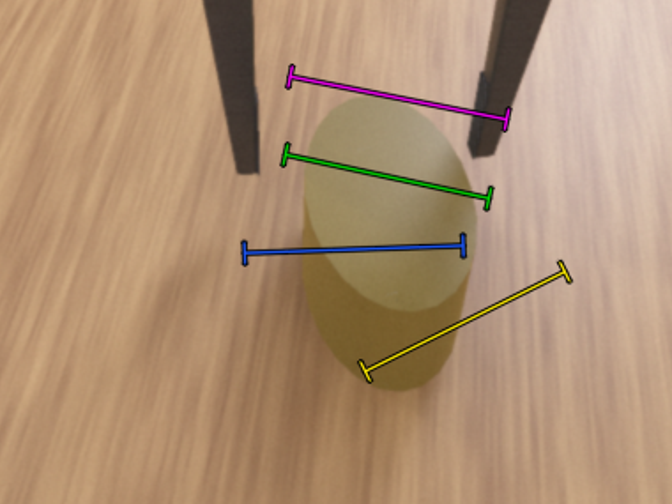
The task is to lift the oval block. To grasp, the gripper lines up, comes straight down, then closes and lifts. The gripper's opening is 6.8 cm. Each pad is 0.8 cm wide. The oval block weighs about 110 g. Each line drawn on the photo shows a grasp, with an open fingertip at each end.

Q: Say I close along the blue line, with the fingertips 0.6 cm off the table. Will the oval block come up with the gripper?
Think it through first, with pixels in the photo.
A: Open fingertips: [244, 253] and [463, 245]
Way in: clear.
The fingers overlap it by 3.1 cm from their tips.
Width at the pads: 4.6 cm
Once gripped, the pads press on it about 5° from head-on.
Weight: about 110 g
Center of mass: [384, 235], 0.6 cm horizontally from the middle of where it's gripped
The pads can hold that.
Answer: Yes
